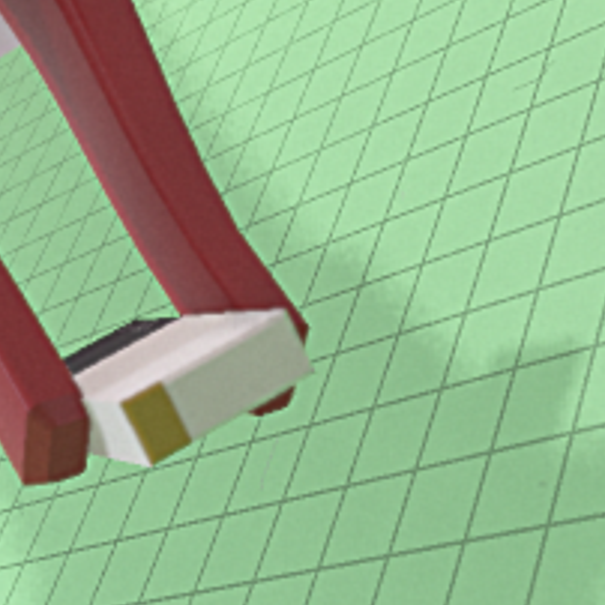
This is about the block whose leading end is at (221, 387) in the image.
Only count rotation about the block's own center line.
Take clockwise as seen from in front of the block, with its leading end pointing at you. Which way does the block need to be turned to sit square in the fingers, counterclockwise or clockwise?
Clockwise
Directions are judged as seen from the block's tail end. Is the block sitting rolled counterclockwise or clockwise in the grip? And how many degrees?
12 deg clockwise
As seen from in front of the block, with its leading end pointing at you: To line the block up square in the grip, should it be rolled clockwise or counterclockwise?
Clockwise
